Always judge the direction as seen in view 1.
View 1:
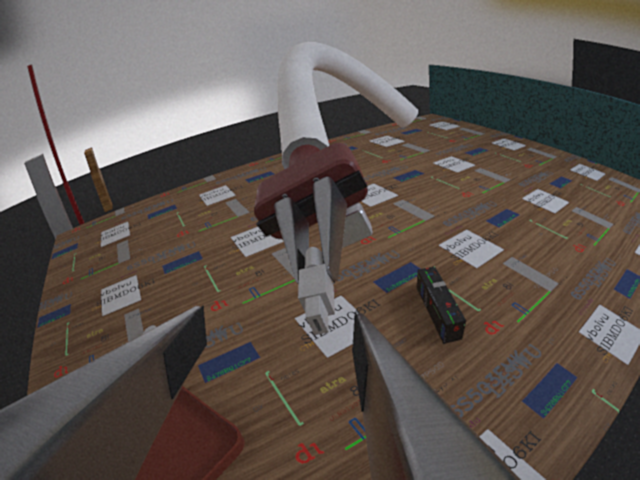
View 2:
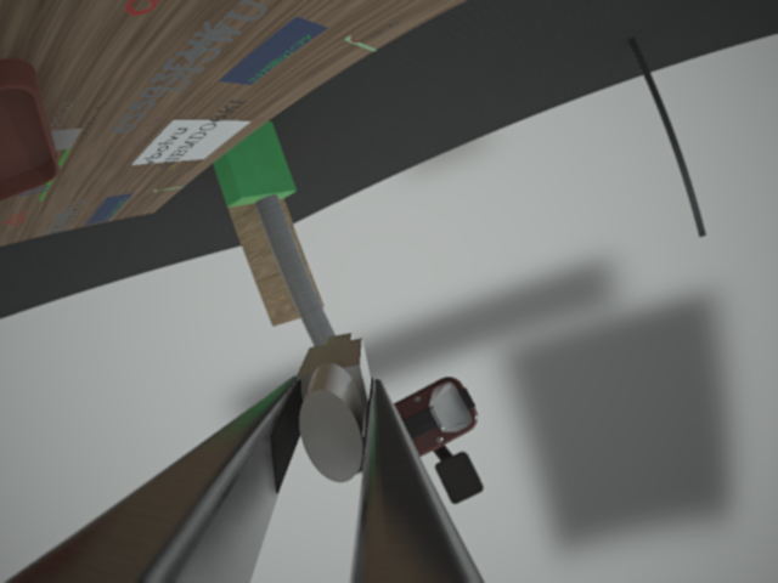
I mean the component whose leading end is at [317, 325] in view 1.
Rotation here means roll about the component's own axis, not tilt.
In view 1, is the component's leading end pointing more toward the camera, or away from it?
Toward
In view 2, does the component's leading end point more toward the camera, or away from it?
Away
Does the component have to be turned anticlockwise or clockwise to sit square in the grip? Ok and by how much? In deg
12 deg anticlockwise
